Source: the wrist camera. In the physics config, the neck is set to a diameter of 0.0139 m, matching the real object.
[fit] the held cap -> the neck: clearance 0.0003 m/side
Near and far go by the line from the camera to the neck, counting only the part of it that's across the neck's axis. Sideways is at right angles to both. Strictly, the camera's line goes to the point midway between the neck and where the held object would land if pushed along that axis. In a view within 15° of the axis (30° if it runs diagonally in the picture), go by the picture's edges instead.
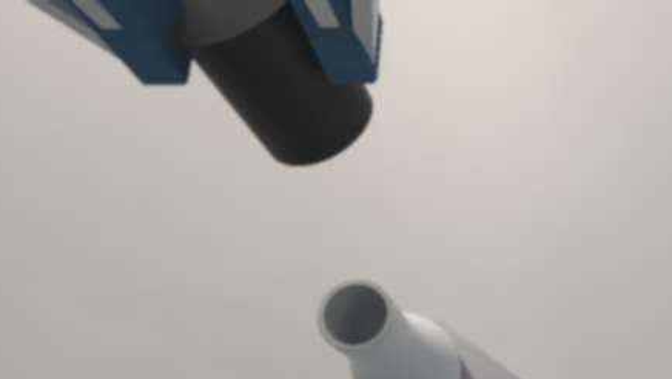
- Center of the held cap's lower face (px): (320, 124)
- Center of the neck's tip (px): (355, 314)
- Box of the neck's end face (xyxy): [316, 277, 394, 351]
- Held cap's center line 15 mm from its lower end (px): (250, 19)
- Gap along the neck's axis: 0.0180 m
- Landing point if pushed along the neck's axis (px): (362, 196)

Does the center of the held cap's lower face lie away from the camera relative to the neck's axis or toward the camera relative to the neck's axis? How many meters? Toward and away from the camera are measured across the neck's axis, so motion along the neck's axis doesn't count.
Away, 0.0188 m

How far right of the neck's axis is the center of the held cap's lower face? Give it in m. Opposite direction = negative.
0.0136

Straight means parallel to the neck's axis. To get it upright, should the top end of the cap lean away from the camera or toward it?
toward
